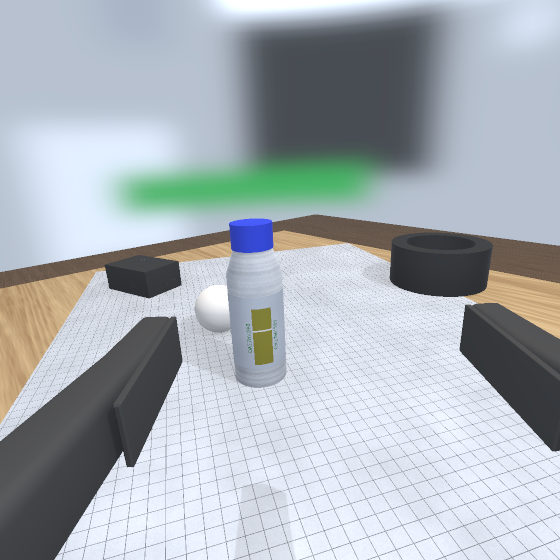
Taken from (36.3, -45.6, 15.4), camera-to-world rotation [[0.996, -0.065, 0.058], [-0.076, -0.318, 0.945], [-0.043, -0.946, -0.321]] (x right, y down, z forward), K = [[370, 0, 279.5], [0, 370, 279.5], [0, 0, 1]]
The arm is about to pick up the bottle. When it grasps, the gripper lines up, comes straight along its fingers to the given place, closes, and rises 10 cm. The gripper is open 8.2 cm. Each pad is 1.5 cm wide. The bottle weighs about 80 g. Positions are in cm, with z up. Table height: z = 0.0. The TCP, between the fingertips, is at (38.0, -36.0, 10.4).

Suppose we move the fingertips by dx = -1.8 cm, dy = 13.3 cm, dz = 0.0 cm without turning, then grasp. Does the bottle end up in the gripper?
No

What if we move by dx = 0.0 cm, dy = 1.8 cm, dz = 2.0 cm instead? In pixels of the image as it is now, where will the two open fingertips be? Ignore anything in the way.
(182, 256) and (437, 245)

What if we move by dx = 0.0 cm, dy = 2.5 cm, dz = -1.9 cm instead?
(198, 354) and (419, 345)

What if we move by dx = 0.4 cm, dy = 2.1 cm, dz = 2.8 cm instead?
(192, 228) and (447, 217)

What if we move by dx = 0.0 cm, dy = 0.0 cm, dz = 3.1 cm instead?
(164, 233) and (475, 220)

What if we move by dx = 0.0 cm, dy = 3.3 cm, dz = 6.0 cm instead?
(174, 127) and (427, 115)
